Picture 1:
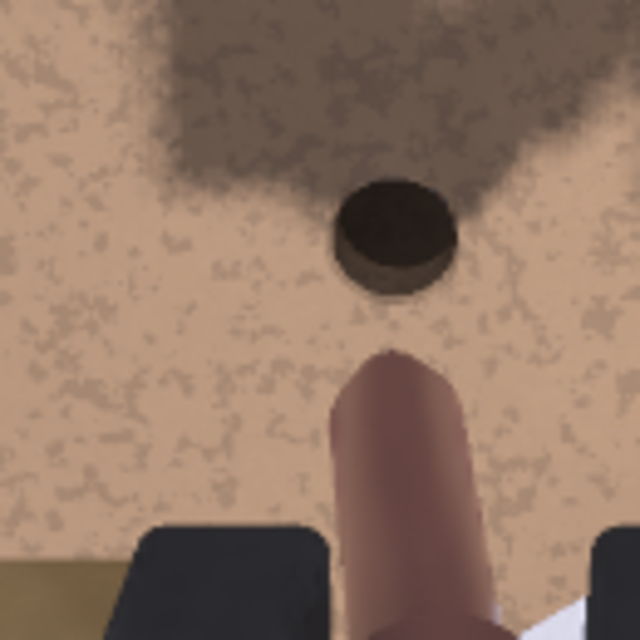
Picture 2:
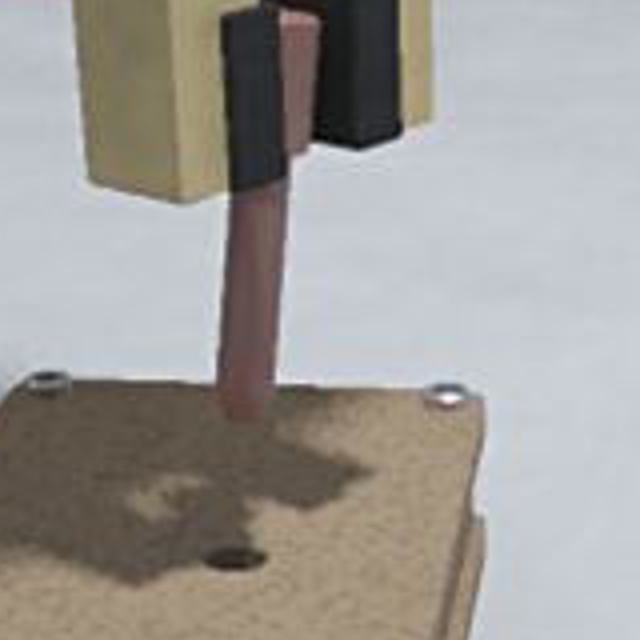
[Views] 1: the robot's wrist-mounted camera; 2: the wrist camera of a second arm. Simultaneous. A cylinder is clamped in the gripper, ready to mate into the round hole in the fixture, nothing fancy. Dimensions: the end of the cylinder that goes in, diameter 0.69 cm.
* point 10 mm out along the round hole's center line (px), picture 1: [379, 314]
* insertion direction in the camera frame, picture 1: [-0.02, -0.24, 0.97]
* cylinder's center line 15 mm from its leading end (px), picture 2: [252, 292]
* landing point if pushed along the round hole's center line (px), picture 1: [414, 253]
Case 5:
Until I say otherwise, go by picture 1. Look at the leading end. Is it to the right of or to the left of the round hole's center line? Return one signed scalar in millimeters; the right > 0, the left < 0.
+1.3
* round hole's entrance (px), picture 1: [393, 240]
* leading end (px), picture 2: [242, 419]
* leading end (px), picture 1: [391, 386]
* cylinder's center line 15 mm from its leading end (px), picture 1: [410, 528]
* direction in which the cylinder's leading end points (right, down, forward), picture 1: [-0.16, -0.25, 0.95]
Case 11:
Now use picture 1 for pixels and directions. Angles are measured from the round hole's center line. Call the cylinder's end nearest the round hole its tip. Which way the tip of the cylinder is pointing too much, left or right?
It points too much to the left.
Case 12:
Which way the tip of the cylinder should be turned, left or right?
It should be turned to the right.
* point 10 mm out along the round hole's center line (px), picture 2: [232, 479]
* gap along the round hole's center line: 17.2 mm
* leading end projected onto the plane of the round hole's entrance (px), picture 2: [248, 556]
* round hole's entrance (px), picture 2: [235, 557]
